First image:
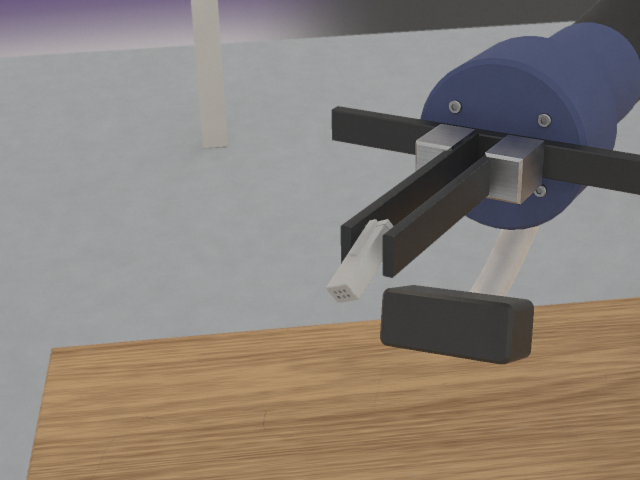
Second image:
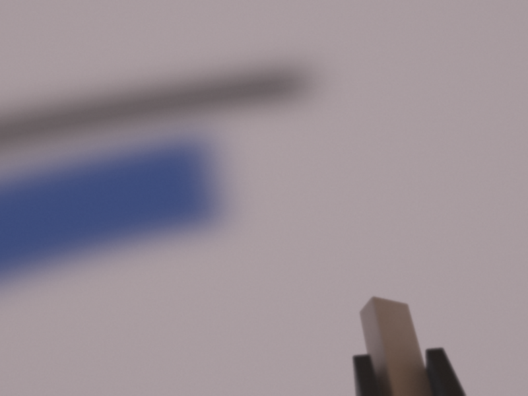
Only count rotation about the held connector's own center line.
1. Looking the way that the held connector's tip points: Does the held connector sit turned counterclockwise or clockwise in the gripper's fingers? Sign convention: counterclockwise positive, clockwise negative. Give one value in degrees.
-28
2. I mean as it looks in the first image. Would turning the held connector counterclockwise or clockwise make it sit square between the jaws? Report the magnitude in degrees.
28° clockwise
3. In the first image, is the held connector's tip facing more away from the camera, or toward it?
Toward
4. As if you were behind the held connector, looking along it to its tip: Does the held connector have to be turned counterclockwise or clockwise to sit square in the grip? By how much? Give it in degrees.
28° counterclockwise
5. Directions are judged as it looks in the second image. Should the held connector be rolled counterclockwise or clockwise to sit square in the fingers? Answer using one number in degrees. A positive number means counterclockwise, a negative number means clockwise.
28
